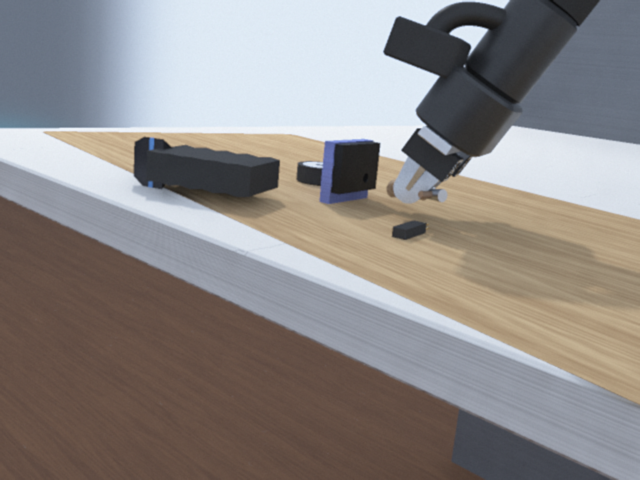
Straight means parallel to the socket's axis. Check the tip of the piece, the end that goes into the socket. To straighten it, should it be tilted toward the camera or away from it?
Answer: Toward the camera

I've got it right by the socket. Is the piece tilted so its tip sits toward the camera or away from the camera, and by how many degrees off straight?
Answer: Tip away from the camera, 17°

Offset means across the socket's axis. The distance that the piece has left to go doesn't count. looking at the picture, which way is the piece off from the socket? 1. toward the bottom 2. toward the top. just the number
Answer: 1

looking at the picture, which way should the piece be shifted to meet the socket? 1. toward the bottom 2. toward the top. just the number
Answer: 2

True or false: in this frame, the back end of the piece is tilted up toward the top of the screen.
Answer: True
